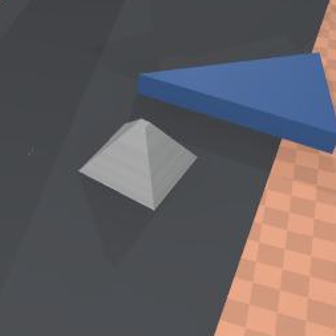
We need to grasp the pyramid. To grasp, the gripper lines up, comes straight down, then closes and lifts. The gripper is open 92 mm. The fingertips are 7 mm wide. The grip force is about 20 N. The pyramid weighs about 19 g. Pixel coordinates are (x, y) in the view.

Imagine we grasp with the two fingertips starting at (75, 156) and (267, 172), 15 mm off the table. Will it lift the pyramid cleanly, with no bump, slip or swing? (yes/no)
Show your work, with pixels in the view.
Way in: clear.
The fingers overlap it by 6 mm from their tips.
They meet a corner or a slope.
That's too steep for friction to hold.
Answer: no
